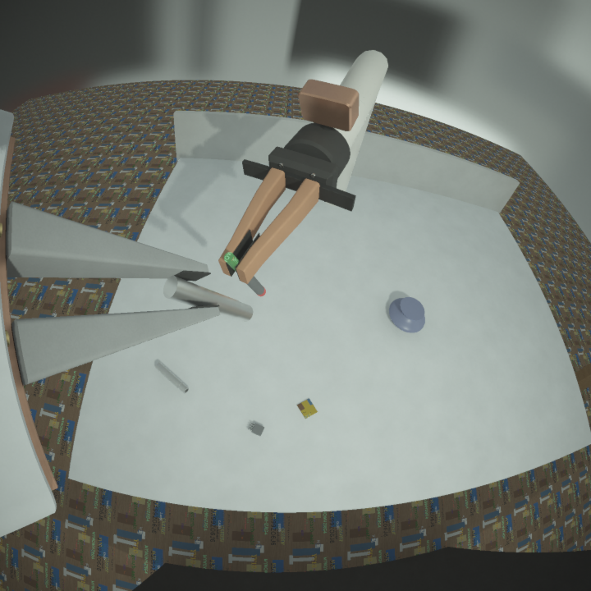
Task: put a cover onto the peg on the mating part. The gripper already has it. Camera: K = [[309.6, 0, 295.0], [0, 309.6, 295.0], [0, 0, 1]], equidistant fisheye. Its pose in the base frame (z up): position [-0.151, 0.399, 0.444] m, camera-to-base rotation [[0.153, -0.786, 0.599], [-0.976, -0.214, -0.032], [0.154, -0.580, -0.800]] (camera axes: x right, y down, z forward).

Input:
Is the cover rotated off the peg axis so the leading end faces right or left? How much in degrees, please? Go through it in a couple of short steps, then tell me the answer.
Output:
Leading end at (246, 313)
50 mm back along its center line: (193, 295)
If it were straight, that would be at (221, 297)
The difference has a component of 31.7 px left
At about 1.61 px/mm, that's 31.7 / 1.61 = 19.7 mm
Its back end leans asin(19.7 / 50) = 23° that way, so its leading end points right
=> 23° right
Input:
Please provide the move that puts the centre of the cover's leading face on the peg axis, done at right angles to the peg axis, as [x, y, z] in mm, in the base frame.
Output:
[37.7, 24.5, 12.2]
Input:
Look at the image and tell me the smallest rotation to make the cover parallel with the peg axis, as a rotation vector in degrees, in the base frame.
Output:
[21, 1, 10]
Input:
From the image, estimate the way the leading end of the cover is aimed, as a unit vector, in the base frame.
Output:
[0.37, -0.57, -0.73]
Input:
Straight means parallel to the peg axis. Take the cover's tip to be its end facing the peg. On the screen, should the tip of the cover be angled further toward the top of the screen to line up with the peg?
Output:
Yes
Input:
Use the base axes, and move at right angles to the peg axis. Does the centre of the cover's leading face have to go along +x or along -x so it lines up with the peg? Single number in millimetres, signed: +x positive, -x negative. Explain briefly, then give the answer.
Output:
Move right ≈ -16.4 mm, along [0.10, -0.96, 0.26]
Move toward the bottom of the picture ≈ -43.6 mm, along [-0.90, -0.20, -0.38]
x: -16.4 × 0.1 + -43.6 × -0.9 = 37.6 mm
=> +37.6
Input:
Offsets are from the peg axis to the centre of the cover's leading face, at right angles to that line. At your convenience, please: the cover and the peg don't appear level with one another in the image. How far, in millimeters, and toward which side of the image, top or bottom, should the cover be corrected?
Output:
Toward the top, 43.6 mm
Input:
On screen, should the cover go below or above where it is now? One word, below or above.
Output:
above
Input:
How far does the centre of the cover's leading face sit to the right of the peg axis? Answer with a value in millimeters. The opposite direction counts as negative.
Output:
+16.4
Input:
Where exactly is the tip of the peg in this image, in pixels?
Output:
(228, 257)
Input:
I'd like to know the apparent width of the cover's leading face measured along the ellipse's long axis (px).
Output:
17
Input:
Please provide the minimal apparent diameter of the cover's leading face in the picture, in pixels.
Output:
13
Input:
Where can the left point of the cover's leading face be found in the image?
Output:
(239, 314)
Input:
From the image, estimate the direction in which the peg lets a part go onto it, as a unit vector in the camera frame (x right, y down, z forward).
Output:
[0.12, 0.23, 0.97]
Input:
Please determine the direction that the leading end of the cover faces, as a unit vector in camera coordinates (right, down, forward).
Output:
[0.50, 0.26, 0.83]
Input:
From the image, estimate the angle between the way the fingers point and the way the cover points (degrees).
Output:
19
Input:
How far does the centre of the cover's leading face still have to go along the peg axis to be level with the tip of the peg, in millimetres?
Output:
2.4 mm
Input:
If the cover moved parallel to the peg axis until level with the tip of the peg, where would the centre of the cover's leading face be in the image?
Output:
(247, 314)
